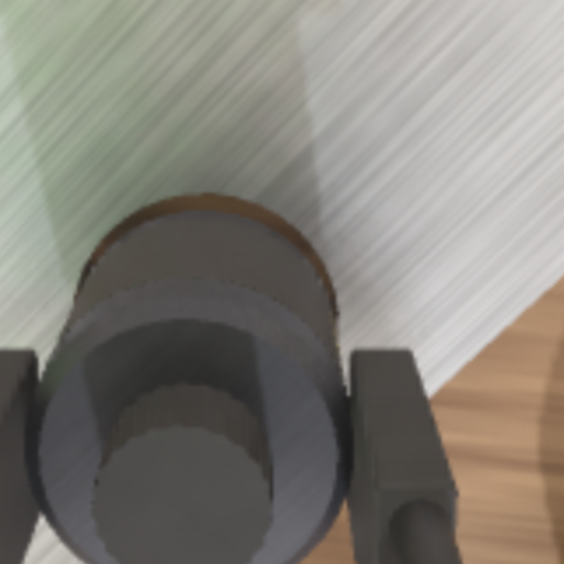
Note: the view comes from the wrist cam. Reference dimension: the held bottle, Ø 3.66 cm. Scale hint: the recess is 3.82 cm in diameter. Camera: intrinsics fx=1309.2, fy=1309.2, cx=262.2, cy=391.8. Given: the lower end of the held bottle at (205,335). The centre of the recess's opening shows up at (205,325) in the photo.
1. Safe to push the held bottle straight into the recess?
Yes. It's lined up and straight, so push it straight in.

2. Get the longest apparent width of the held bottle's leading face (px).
231 px

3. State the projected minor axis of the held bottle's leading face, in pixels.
218 px

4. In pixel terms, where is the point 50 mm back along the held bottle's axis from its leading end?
(185,484)

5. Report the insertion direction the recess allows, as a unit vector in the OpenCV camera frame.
[0.00, -0.35, 0.94]

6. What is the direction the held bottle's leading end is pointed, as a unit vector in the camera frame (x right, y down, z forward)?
[0.00, -0.35, 0.94]

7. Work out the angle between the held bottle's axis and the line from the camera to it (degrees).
18°

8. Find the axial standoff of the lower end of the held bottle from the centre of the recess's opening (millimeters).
3 mm

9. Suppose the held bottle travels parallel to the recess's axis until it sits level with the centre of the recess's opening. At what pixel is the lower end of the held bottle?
(206,328)
